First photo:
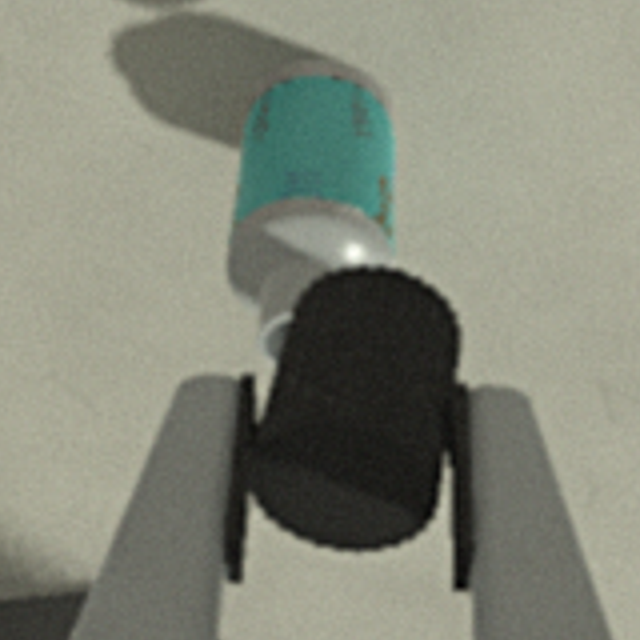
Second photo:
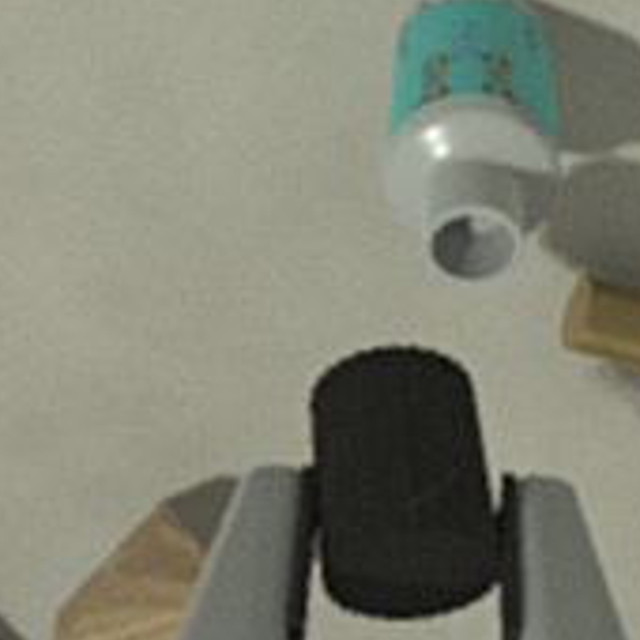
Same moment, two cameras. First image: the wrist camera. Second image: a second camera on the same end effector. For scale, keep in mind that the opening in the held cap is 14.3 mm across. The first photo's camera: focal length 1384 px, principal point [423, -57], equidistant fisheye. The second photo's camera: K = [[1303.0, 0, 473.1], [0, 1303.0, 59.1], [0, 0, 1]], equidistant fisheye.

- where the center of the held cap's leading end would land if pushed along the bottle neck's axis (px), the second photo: [395, 336]
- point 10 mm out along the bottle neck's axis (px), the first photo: [299, 404]
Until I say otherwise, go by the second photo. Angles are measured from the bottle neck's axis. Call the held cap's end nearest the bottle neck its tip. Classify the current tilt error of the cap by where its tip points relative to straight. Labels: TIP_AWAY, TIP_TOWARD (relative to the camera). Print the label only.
TIP_TOWARD
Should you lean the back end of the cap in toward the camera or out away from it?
toward
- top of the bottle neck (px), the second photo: [472, 247]
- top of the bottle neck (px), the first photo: [303, 345]
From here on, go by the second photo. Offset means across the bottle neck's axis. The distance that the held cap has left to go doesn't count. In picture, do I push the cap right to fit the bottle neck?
Yes
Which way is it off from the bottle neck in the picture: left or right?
Left
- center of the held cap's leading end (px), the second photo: [391, 397]
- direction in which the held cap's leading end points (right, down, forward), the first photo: [0.11, -0.42, 0.90]
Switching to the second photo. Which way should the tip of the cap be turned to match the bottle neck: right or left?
Right
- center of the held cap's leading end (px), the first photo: [376, 331]
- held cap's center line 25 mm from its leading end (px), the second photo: [413, 575]
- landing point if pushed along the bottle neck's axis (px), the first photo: [378, 266]
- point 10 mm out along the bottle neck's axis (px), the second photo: [473, 303]
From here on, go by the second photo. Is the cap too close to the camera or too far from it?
Too far
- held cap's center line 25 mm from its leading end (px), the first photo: [342, 487]
